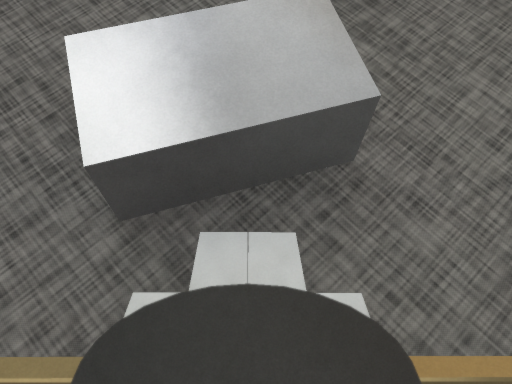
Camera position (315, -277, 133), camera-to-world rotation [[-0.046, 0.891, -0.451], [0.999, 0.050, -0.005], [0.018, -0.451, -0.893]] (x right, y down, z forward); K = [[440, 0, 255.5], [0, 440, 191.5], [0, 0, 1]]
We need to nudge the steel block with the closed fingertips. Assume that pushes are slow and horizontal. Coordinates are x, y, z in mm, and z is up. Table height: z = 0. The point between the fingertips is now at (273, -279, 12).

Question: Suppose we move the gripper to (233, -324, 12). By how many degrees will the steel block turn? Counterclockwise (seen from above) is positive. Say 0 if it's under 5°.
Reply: -36
